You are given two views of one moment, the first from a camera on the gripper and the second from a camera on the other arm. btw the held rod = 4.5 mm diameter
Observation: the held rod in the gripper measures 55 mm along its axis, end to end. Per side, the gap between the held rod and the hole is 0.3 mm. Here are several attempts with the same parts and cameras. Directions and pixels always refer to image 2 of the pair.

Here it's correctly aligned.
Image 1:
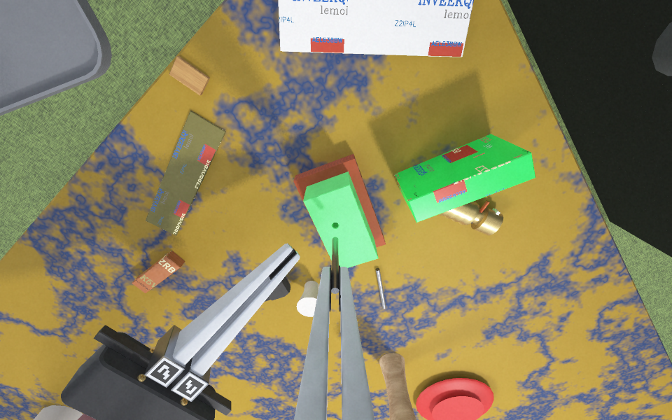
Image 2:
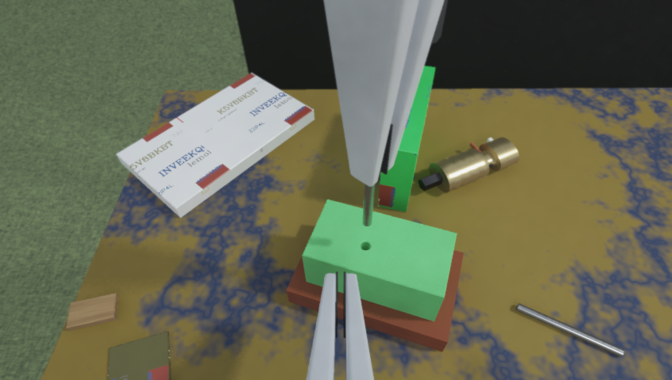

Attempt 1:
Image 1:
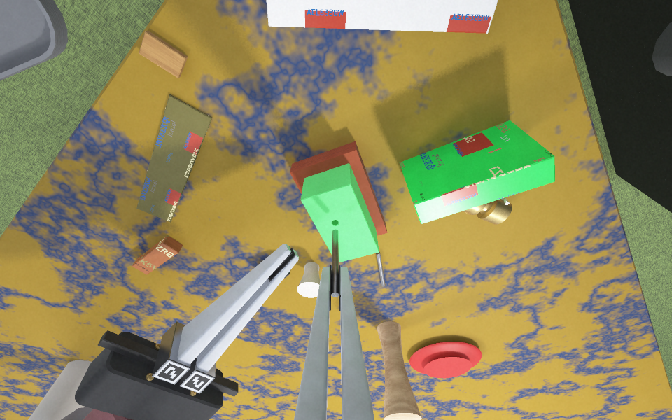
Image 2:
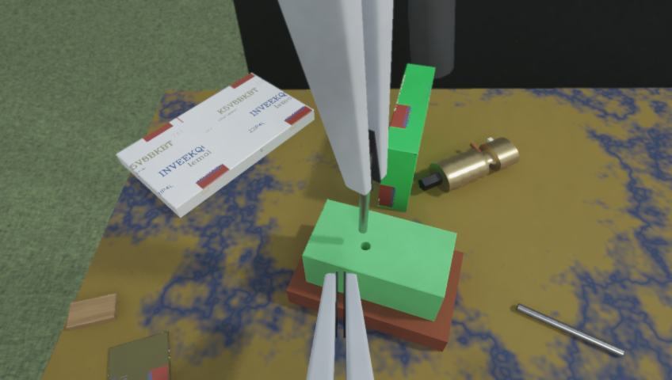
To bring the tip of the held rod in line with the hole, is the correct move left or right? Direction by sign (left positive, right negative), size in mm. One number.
-2

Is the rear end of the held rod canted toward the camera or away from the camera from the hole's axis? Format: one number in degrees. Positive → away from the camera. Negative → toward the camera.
0

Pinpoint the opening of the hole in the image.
(365, 245)

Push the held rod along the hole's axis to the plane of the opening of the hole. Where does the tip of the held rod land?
(362, 242)

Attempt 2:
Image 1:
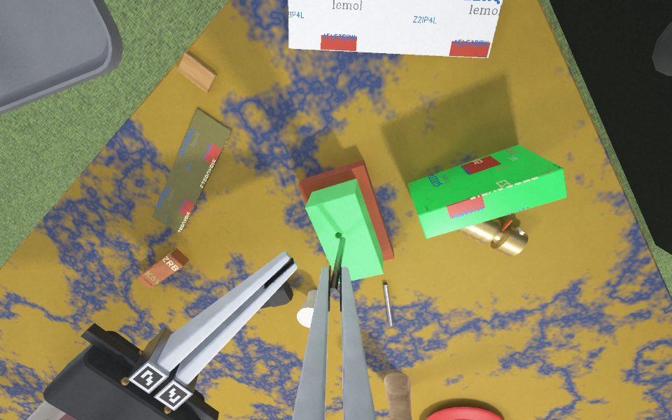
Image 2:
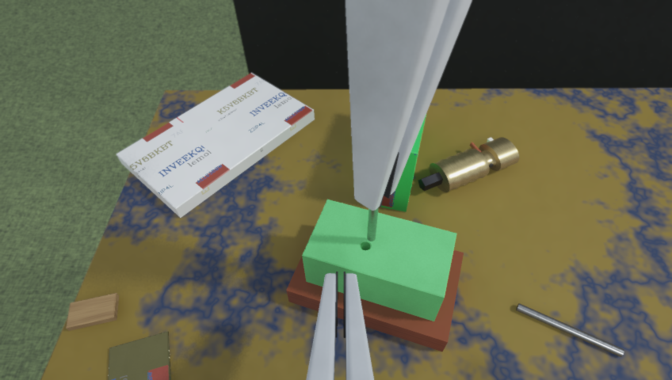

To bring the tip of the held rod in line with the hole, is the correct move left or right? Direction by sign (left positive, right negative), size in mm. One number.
3

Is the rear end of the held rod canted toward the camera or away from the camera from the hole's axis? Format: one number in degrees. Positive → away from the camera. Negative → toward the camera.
-2

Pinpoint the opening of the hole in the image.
(365, 245)

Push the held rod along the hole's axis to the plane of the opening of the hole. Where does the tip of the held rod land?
(370, 241)

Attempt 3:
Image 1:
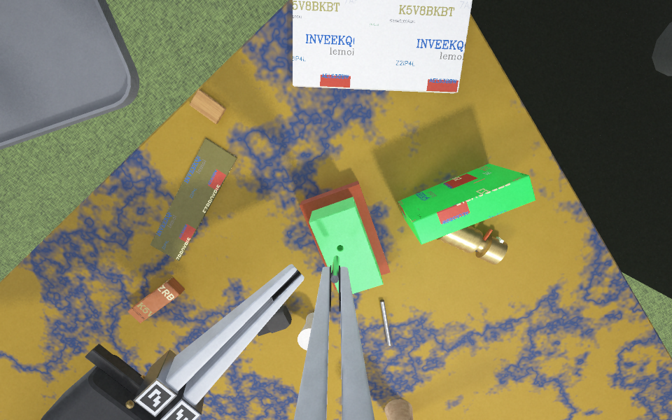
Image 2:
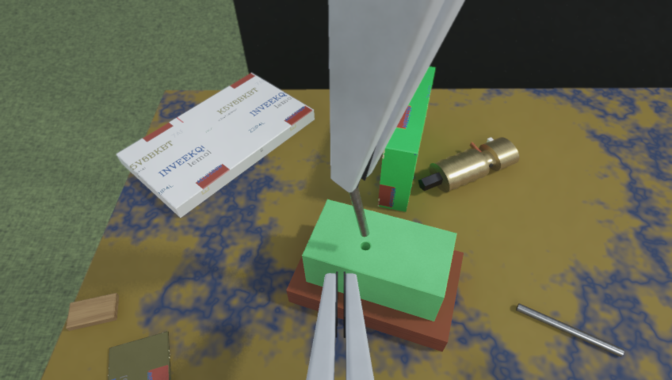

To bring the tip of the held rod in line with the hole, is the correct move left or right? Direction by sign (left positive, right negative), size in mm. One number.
-1

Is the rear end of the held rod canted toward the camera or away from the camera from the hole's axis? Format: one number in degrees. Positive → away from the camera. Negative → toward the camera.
7

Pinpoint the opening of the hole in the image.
(365, 245)

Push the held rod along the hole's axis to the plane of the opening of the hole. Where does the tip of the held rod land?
(363, 250)
